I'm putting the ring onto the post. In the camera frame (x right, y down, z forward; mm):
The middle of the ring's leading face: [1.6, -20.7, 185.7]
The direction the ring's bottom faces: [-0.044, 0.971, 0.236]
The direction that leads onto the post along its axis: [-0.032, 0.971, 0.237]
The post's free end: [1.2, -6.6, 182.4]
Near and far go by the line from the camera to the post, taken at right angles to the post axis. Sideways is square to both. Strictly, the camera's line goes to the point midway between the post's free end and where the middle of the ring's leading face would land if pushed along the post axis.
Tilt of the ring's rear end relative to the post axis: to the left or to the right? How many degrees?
1° right
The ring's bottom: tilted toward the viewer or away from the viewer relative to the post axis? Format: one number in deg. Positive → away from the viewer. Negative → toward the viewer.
0
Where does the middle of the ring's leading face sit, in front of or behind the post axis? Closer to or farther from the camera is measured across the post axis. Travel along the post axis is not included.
behind
